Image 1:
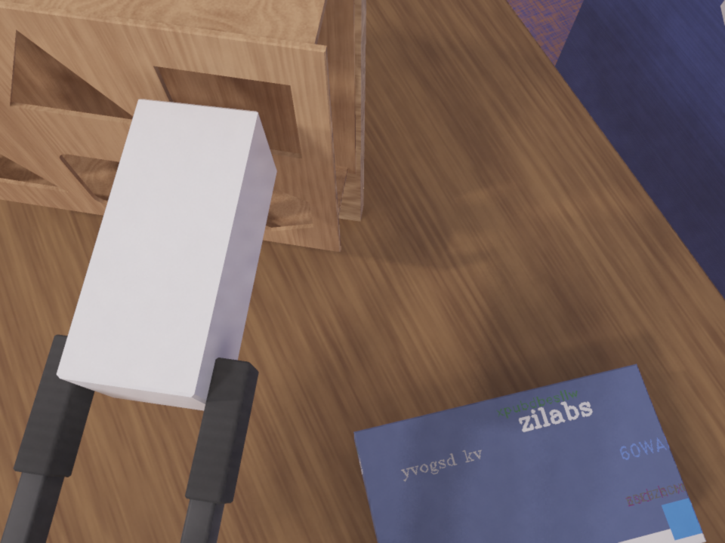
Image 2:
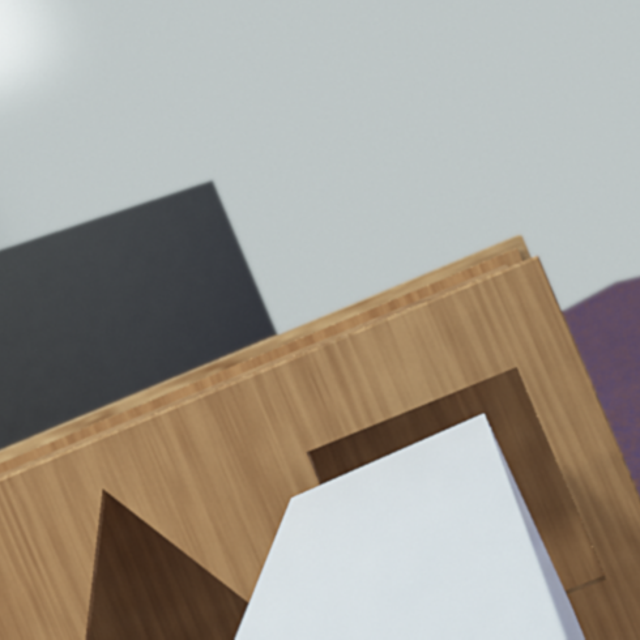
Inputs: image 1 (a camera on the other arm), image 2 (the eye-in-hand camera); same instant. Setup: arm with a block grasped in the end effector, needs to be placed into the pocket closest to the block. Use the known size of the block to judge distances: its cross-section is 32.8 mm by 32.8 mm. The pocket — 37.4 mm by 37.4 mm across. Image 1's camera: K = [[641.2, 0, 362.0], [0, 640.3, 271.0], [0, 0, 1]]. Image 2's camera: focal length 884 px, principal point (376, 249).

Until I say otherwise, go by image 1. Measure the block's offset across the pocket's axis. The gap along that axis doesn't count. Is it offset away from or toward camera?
Away

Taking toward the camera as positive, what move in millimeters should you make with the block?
3 mm

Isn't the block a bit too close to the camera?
No

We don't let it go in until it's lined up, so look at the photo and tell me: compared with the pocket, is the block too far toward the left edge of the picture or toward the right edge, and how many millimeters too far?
Toward the left edge, 4 mm

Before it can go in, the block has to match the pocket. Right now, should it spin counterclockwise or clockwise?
clockwise

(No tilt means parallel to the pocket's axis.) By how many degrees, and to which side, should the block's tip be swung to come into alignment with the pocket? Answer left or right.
2 degrees, right

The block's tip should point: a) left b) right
b
